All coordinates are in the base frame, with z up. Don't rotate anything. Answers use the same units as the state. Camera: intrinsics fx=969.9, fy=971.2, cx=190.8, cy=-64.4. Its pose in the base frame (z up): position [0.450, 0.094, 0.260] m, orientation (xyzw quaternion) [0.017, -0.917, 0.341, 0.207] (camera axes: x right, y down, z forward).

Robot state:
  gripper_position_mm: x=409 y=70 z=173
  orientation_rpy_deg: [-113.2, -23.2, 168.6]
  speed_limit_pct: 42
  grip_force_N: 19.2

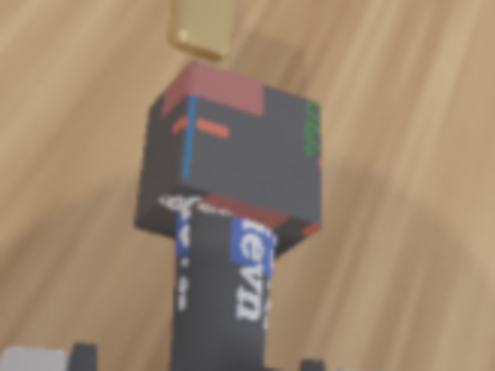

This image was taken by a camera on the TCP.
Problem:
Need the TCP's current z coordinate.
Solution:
173 mm
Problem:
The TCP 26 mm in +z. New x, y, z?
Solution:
x=409 y=70 z=199
